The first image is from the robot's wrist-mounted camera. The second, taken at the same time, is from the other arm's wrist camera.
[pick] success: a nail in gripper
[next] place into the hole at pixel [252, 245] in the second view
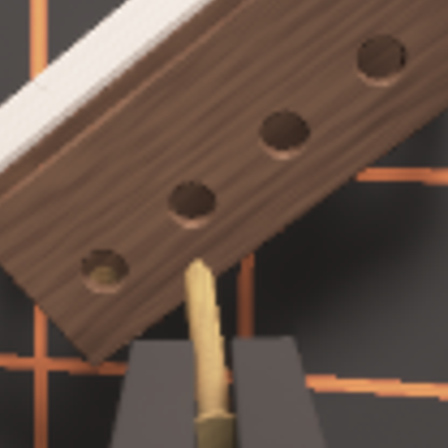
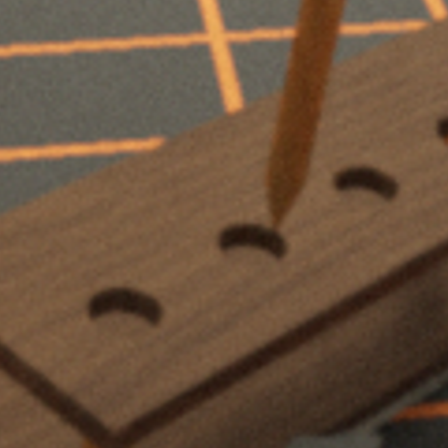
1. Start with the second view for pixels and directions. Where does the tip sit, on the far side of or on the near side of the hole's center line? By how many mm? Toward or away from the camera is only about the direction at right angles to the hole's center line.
6.1 mm to the near side
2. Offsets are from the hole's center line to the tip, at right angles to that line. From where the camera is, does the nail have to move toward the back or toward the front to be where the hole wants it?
back
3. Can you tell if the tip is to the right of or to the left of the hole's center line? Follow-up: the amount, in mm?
1.9 mm right
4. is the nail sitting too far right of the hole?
yes
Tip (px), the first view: [196, 261]
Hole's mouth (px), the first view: [192, 205]
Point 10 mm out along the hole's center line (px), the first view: [193, 228]
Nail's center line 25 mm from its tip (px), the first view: [205, 335]
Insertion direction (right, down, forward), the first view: [0.10, -0.32, 0.94]
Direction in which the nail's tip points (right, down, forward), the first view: [0.07, -0.33, 0.94]
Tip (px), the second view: [274, 228]
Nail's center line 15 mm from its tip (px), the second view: [301, 104]
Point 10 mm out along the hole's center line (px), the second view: [265, 167]
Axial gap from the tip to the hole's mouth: 7.2 mm
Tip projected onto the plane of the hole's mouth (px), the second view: [264, 284]
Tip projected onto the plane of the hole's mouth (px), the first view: [195, 243]
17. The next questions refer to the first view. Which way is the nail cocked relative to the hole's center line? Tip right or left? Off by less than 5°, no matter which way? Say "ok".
ok
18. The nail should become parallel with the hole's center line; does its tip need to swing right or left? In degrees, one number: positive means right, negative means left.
+2
